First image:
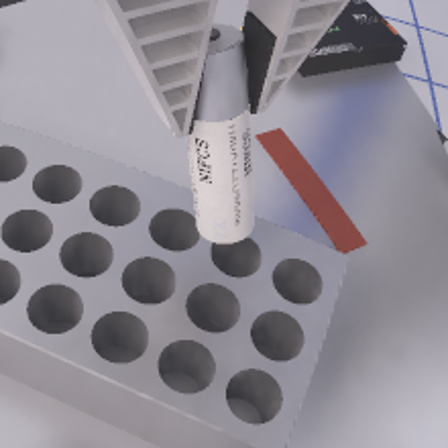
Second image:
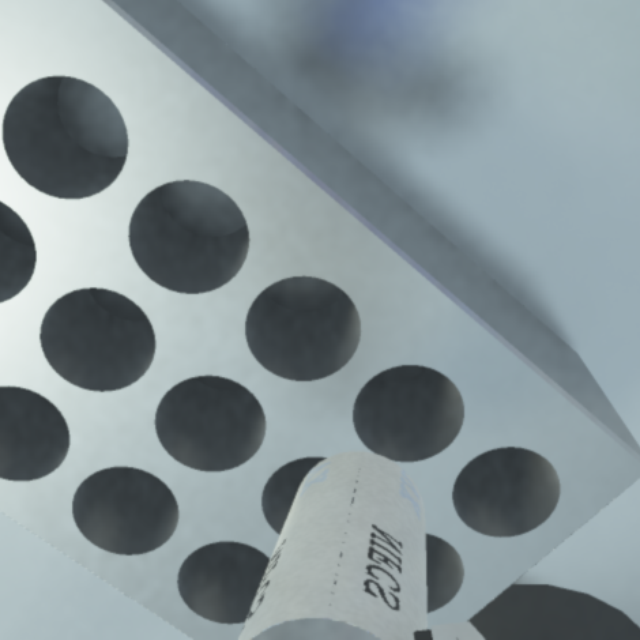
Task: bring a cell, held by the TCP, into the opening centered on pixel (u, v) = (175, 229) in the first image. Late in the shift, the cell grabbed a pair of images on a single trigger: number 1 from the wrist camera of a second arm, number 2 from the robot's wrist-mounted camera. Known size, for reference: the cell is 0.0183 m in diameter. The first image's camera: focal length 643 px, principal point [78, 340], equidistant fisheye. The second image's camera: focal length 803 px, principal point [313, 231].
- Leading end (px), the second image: [359, 514]
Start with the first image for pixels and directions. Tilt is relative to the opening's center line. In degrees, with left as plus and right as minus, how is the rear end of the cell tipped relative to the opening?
+14.9°
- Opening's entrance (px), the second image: [303, 329]
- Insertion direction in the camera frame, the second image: [0.00, -0.32, 0.95]
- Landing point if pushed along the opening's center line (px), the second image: [351, 422]
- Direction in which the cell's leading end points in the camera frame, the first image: [0.21, 0.61, 0.76]
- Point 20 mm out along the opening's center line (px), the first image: [181, 194]
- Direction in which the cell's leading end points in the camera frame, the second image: [0.13, -0.05, 0.99]
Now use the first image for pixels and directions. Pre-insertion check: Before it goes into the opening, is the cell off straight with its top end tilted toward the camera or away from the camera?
Its top end is tilted 9.7° away from the camera.
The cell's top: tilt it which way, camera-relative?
Toward the camera.
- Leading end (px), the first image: [225, 224]
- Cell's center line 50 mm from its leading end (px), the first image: [213, 86]
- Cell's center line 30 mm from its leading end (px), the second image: [338, 630]
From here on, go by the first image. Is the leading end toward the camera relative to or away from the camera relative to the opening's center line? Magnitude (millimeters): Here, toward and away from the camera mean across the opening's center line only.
Toward, 10 mm
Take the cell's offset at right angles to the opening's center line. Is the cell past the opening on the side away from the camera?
No
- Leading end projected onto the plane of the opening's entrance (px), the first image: [213, 263]
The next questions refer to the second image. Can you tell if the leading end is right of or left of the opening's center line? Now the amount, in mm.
Right, 7 mm
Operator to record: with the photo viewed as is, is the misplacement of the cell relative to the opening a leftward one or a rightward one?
Rightward
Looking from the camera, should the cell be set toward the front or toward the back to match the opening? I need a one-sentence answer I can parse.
It should be set toward the front.
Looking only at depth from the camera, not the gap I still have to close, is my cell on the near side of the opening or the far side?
It's on the far side.
